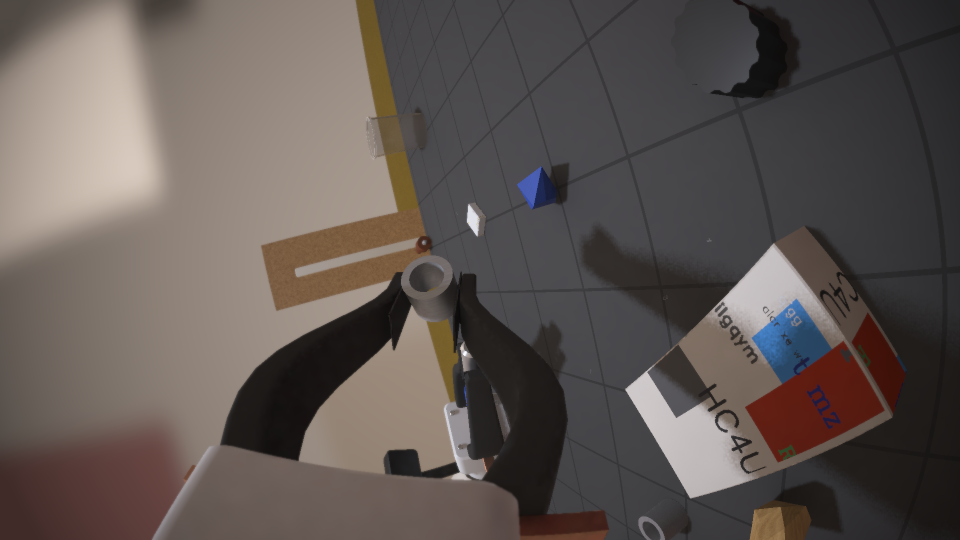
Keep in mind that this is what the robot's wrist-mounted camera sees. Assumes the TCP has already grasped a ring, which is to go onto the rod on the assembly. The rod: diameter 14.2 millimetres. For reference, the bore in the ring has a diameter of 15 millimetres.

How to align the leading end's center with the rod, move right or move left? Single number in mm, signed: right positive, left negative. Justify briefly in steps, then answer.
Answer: Leading end at (437, 300), rod at (472, 346)
Gap along the axis ≈ 63.2 mm
Pushed straight on, it lands at (450, 372)
Its miss has a component of 24.8 px left
Scale that way ≈ 1.69 px/mm
Offset = 24.8 / 1.69 = 14.7 mm
Final answer: +14.7
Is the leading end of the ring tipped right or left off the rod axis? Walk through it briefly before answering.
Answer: Leading end at (437, 300)
10 mm back along its center line: (431, 288)
If it were straight, that would be at (434, 285)
The difference has a component of 3.1 px left
At about 2.31 px/mm, that's 3.1 / 2.31 = 1.3 mm
Its back end leans asin(1.3 / 10) = 7° that way, so its leading end points right
Final answer: Right
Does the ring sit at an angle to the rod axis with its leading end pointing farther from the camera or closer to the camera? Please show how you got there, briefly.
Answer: Leading end at (437, 300)
10 mm back along its center line: (431, 288)
If it were straight, that would be at (434, 285)
The difference has a component of 2.6 px closer to the camera
At about 1.66 px/mm, that's 2.6 / 1.66 = 1.6 mm
Its back end leans asin(1.6 / 10) = 9° that way, so its leading end points farther from the camera
Final answer: Farther
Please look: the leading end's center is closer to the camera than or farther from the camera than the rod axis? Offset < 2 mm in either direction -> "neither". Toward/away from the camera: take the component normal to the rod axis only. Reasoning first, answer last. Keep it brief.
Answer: Leading end at (437, 300), rod at (472, 346)
Gap along the axis ≈ 63.2 mm
Pushed straight on, it lands at (450, 372)
Its miss has a component of 23.4 px closer to the camera
Scale that way ≈ 1.41 px/mm
Offset = 23.4 / 1.41 = 16.6 mm
Final answer: Closer
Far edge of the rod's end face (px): (470, 339)
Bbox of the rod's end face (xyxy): [463, 339, 480, 353]
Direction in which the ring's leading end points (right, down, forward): [0.13, 0.59, 0.80]
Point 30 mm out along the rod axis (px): (469, 315)
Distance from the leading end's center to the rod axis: 22.1 mm
